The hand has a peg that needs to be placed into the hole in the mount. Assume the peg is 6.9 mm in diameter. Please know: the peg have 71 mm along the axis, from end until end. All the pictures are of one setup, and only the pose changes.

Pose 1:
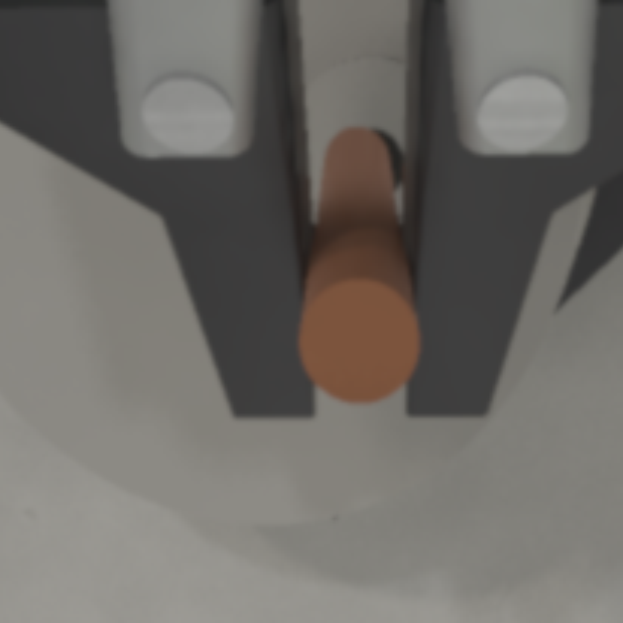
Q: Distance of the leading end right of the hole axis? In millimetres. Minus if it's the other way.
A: -0.1
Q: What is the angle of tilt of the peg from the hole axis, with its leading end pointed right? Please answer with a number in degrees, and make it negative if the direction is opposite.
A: -13
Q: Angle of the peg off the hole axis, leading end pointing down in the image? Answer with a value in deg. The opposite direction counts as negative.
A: 1

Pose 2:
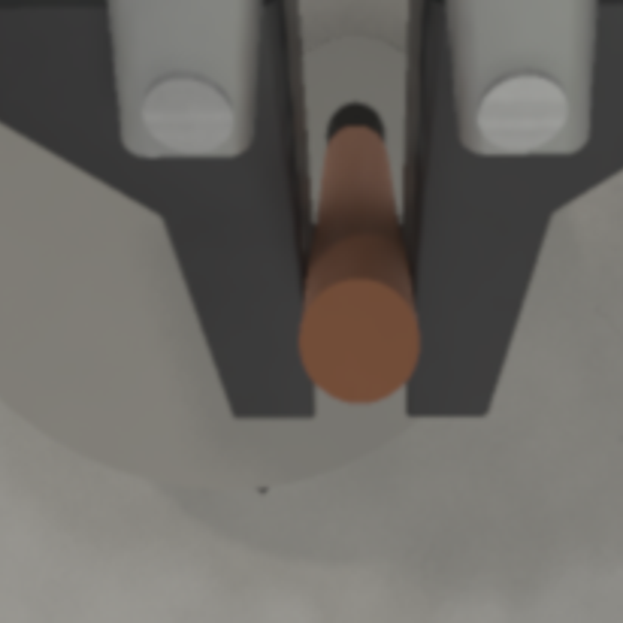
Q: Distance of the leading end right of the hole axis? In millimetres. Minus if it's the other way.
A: 0.0
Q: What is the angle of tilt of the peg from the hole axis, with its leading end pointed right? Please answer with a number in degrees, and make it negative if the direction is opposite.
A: 0
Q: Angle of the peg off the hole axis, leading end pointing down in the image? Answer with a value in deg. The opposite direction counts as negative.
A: 0

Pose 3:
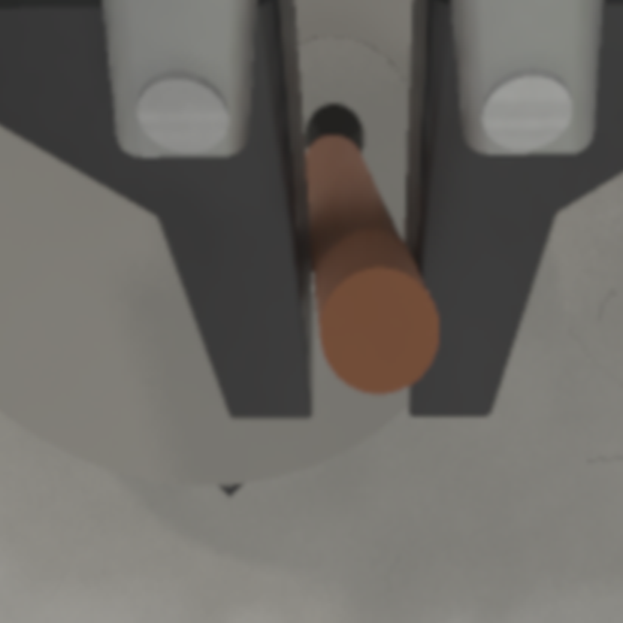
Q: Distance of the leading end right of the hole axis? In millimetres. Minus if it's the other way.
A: 0.1
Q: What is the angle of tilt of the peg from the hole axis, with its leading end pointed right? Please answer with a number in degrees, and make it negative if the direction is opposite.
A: -3
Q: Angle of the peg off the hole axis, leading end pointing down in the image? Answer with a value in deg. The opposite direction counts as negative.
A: 0

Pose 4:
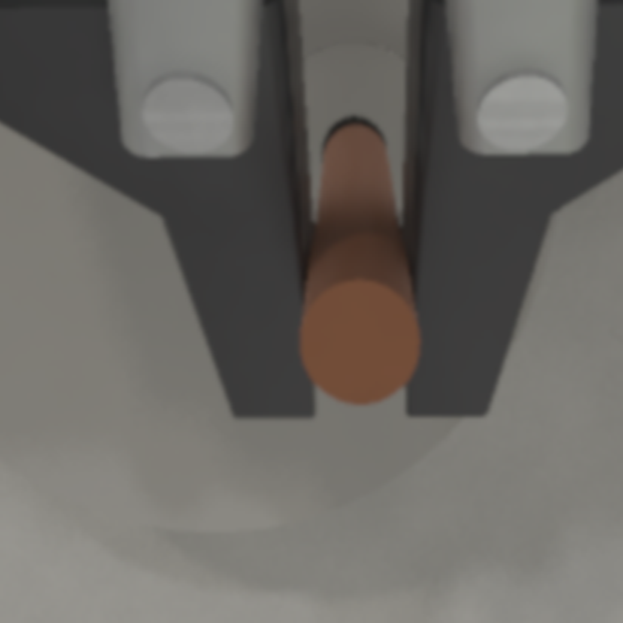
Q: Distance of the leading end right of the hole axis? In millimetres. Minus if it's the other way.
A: 0.1
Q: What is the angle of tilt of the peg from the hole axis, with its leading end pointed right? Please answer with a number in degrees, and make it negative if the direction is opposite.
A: 0
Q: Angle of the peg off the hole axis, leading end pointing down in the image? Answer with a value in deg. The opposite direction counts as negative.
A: 0

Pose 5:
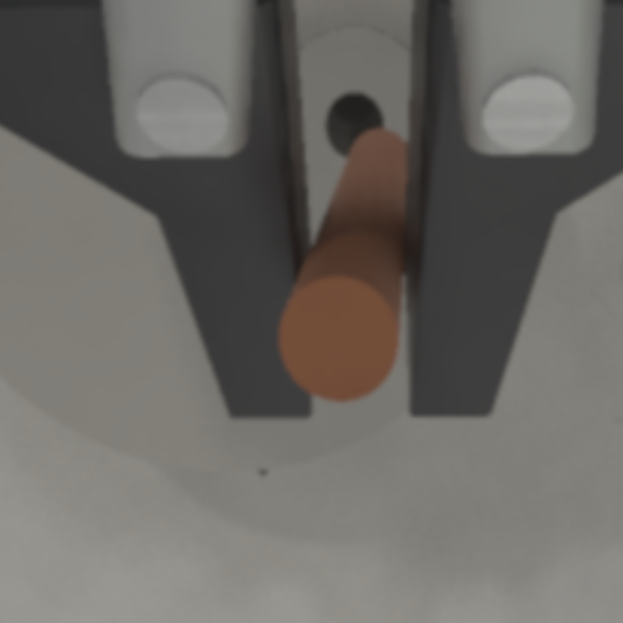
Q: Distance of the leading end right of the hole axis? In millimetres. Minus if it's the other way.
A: 2.7
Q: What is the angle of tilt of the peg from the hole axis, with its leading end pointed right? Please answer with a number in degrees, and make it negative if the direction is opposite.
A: 3
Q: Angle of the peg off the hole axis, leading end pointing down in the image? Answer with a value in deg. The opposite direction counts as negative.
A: 1

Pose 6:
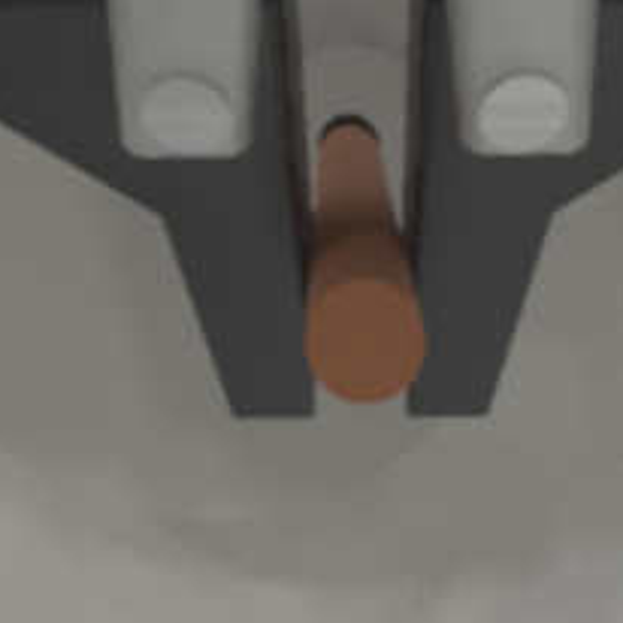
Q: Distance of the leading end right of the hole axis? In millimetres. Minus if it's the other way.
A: 0.0
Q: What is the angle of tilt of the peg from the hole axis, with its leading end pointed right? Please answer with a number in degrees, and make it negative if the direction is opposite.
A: 0
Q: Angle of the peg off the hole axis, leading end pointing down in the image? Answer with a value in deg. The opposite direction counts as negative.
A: 0
